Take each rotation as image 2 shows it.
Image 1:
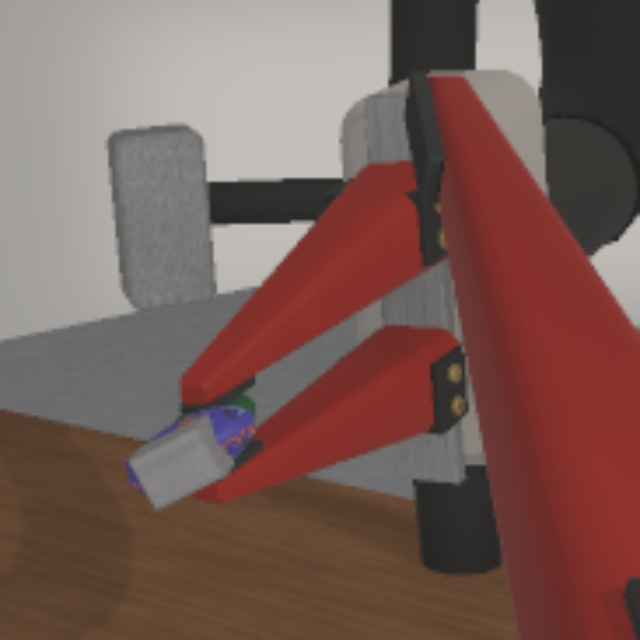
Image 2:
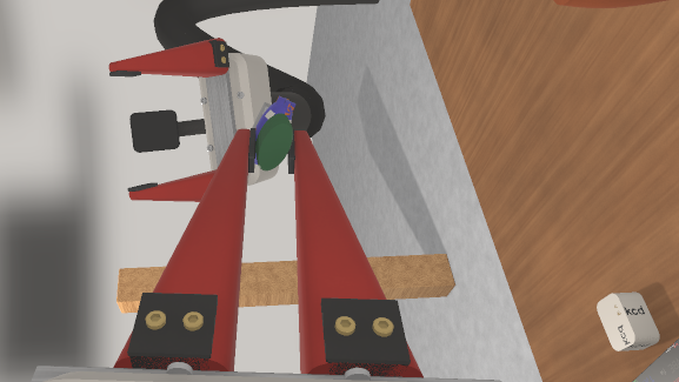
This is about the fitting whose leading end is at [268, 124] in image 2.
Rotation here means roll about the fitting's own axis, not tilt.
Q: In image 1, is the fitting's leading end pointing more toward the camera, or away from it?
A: toward
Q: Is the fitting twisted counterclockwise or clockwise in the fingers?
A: clockwise
